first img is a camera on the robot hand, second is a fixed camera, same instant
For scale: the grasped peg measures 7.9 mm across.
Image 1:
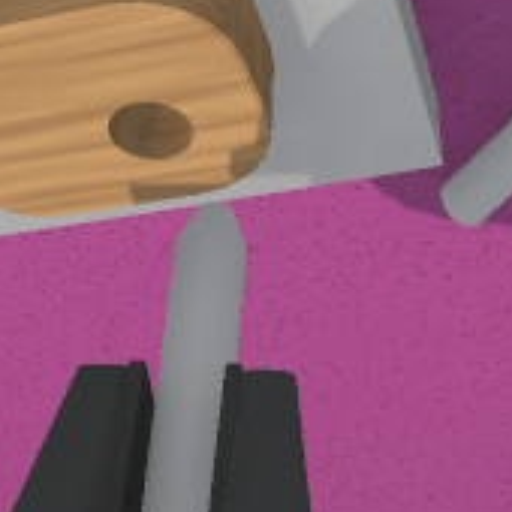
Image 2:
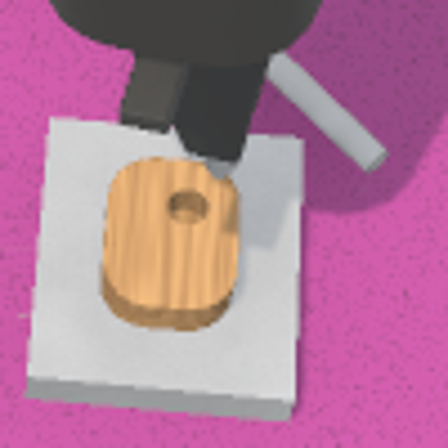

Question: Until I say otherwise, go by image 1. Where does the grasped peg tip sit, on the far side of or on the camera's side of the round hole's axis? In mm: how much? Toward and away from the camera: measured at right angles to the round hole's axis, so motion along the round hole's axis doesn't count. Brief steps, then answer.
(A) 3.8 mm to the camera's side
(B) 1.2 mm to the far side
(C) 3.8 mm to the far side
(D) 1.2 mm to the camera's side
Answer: Image 1: leading end at (215, 213), round hole at (151, 131)
Image 2: leading end at (218, 170), round hole at (187, 207)
Let g be the gap along the axis, d the offset away from image 1's camera, and s the offset to the right in image 1
s ≈ 8.1 mm
In image 1 it looks 8.4 mm out along the axis: 0.76 g + 0.65 d - 0.02 s = 8.4
In image 2 it looks 5.8 mm across the axis (right is positive): 0.96 d + 0.27 s = 5.8
Solving: g = 8.0 mm, d = 3.8 mm
=> C
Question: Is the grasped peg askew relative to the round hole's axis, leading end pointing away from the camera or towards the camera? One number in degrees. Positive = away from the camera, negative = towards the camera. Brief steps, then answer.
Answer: Leading end at (215, 213)
30 mm back along its center line: (188, 450)
If it were straight, that would be at (203, 450)
The difference has a component of 1.2 px away from the camera
At about 4.49 px/mm, that's 1.2 / 4.49 = 0.3 mm
Its rear end leans asin(0.3 / 30) = 1° that way, so its leading end points towards the camera
=> -1
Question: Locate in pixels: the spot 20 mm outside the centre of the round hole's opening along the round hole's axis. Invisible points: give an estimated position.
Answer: (135, 274)
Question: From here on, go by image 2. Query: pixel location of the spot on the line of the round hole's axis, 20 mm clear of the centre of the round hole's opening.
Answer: (195, 166)
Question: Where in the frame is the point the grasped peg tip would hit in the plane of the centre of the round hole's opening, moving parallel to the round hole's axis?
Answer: (215, 187)
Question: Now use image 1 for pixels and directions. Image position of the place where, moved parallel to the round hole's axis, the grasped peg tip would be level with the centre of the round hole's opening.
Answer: (218, 158)
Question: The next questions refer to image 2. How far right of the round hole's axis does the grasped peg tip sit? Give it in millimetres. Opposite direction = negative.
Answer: +5.7
